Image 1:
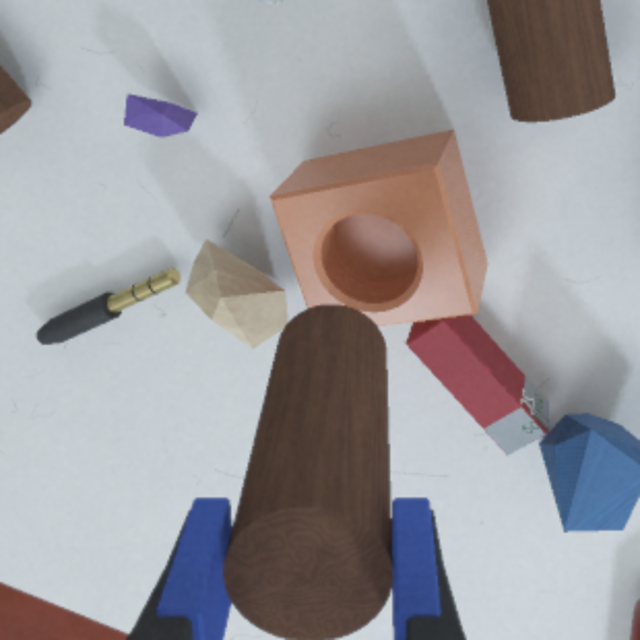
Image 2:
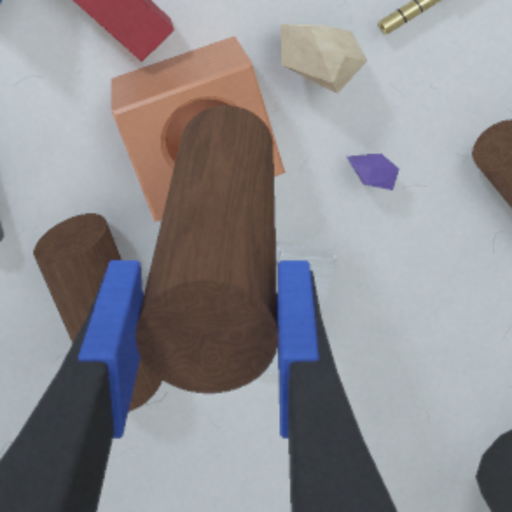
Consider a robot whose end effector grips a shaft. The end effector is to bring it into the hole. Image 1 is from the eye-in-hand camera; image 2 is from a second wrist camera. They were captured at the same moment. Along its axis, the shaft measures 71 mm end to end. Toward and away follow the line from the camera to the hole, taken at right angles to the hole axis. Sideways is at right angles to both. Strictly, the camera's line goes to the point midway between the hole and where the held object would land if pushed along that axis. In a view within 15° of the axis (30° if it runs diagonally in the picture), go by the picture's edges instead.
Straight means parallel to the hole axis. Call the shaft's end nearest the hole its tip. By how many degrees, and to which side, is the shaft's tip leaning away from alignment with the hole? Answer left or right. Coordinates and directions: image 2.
13 degrees, right
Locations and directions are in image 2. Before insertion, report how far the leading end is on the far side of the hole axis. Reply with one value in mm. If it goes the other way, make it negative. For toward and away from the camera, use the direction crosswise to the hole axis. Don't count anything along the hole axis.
-10.1
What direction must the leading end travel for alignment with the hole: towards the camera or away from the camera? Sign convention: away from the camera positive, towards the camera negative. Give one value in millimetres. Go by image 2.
10.1
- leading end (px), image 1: [331, 354]
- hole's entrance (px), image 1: [367, 262]
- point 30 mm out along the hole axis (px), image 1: [337, 317]
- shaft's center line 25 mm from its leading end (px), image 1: [325, 412]
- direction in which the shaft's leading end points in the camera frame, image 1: [0.00, -0.32, 0.95]
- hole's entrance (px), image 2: [206, 139]
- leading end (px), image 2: [226, 147]
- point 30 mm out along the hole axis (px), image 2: [221, 183]
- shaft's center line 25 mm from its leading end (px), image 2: [221, 197]
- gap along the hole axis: 29.2 mm
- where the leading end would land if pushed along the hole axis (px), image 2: [211, 108]
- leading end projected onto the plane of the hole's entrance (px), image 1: [360, 297]
